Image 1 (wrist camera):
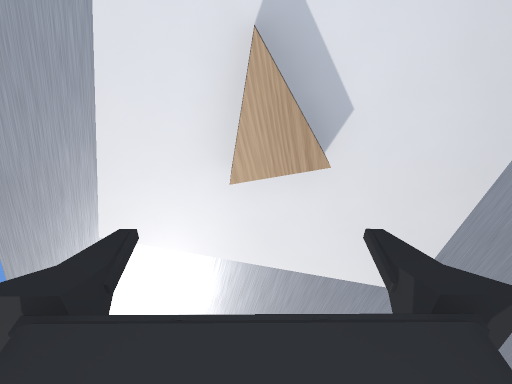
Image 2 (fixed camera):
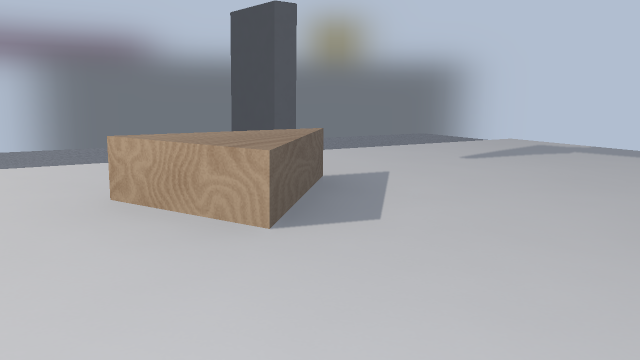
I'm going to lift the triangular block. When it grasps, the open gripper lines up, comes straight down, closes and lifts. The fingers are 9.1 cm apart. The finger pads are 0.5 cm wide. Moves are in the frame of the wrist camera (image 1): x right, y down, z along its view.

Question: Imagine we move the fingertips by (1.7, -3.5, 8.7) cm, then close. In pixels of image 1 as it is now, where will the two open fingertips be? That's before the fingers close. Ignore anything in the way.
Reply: (211, 164) and (343, 164)

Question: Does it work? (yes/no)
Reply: yes

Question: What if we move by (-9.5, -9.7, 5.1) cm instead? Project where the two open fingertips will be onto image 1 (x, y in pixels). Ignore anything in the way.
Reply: (6, 51) and (166, 52)

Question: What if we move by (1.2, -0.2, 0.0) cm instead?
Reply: (167, 229) and (392, 229)
